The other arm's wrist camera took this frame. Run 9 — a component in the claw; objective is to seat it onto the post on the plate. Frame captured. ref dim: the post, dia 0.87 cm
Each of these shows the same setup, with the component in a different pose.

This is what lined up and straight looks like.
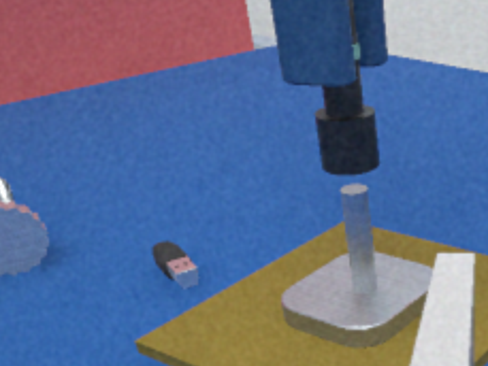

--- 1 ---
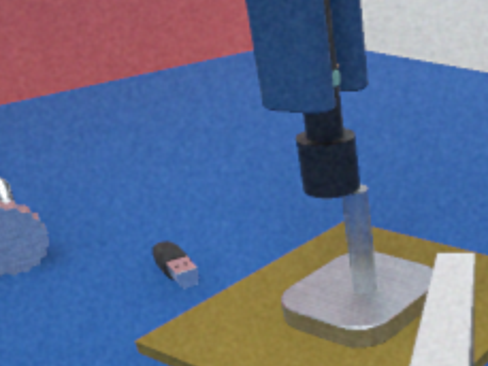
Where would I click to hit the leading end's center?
(331, 187)

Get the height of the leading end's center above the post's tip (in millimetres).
1 mm

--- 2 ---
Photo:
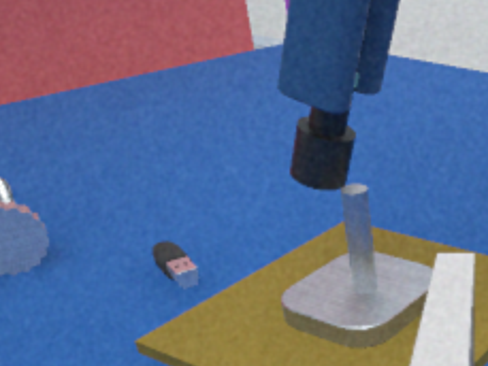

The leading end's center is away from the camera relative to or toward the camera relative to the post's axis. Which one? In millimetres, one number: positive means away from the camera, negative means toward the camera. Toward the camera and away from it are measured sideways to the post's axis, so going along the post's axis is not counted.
6

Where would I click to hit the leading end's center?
(318, 177)

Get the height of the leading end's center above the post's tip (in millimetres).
3 mm

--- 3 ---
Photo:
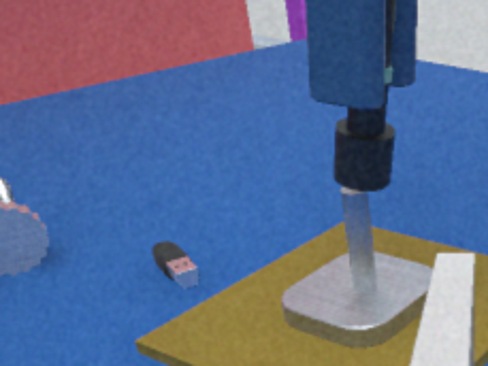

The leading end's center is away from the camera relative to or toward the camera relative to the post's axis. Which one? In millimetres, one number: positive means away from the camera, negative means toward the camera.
-1

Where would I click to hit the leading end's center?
(362, 178)

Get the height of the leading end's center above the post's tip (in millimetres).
4 mm

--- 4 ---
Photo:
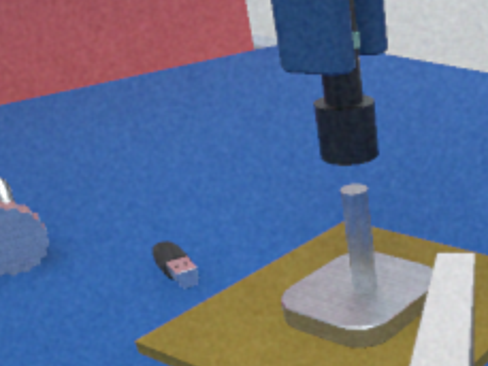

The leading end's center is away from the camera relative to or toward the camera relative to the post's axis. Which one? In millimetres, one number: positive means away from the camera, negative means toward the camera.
0

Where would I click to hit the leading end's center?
(349, 155)

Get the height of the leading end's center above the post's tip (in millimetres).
11 mm

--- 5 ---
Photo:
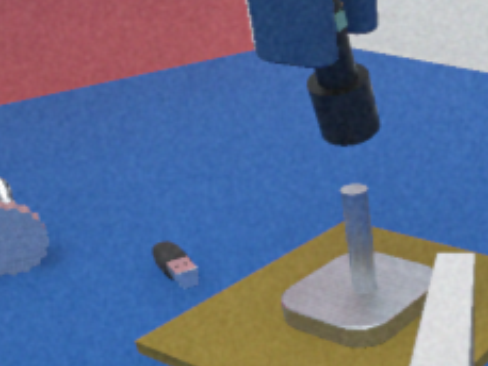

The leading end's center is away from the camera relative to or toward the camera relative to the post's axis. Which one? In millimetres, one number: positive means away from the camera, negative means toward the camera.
-4

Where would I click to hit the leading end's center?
(351, 129)

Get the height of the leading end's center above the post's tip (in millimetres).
21 mm

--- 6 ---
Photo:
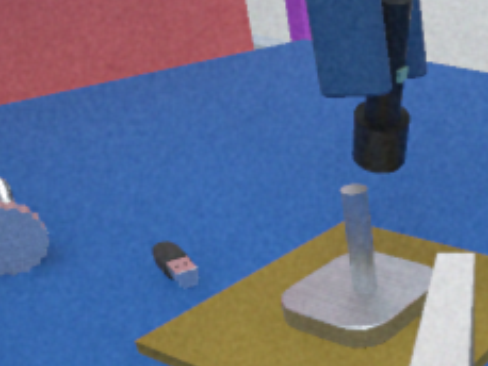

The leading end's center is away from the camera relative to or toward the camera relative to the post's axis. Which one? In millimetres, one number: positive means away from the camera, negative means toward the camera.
19

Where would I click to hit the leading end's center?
(378, 156)

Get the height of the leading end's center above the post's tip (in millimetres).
3 mm

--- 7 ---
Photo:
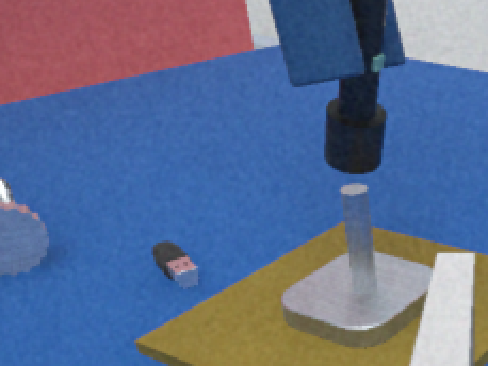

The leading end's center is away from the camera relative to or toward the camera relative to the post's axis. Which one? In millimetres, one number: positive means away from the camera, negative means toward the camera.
3

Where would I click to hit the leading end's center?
(352, 158)

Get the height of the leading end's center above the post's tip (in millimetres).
9 mm
